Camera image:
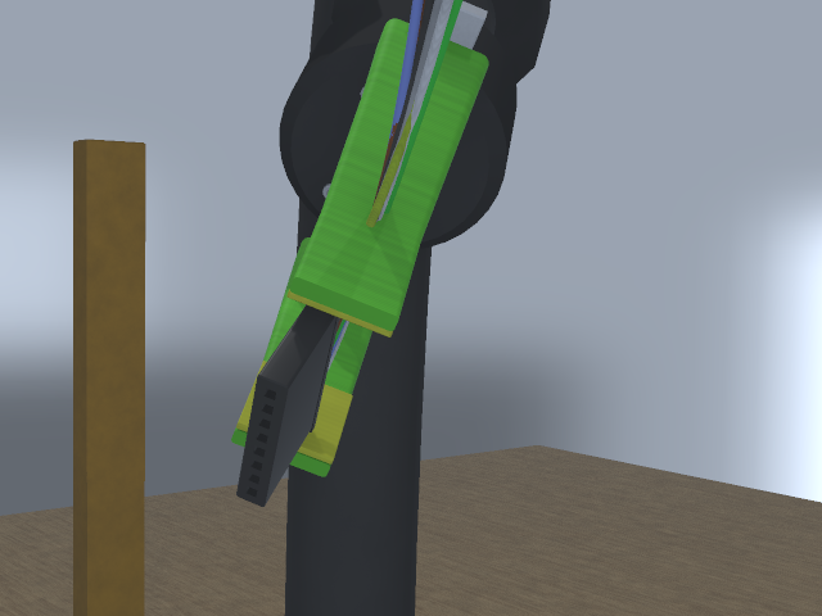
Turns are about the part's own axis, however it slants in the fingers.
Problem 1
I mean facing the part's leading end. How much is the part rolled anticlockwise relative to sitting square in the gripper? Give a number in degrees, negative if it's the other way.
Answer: +7

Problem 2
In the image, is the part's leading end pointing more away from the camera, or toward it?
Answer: toward

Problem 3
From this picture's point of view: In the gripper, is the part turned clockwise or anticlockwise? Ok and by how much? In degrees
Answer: anticlockwise, 7 deg

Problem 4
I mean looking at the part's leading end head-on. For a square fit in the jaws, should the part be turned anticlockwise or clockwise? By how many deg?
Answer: clockwise, 7 deg
